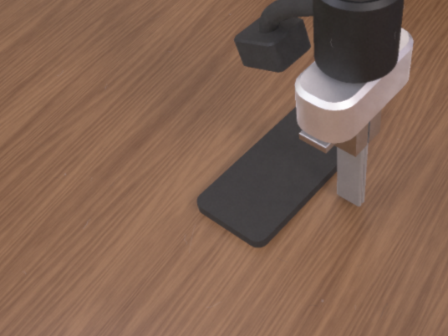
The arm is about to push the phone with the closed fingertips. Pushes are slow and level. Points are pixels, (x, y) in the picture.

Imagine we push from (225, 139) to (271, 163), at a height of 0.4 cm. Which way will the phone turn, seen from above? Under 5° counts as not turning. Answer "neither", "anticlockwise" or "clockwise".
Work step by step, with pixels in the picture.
In the picture, it goes mostly right.
The center of mass is at (284, 168).
The push's line passes through the center of mass.
Pushing right, through the center of mass, slides it with almost no turn.
Answer: neither
